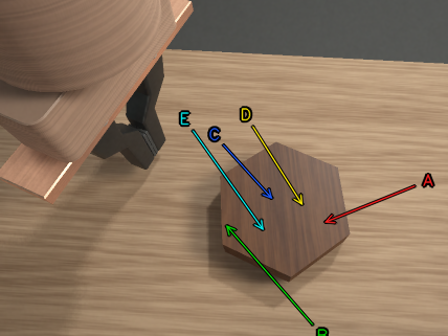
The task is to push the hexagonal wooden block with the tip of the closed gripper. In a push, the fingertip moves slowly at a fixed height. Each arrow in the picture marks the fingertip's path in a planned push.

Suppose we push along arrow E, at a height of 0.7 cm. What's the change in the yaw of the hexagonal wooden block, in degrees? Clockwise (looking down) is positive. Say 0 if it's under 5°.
-37

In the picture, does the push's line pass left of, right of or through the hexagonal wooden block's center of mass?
Left of it

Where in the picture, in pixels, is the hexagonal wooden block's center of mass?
(282, 209)

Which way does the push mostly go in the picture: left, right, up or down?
down

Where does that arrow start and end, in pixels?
From (193, 130) to (262, 229)
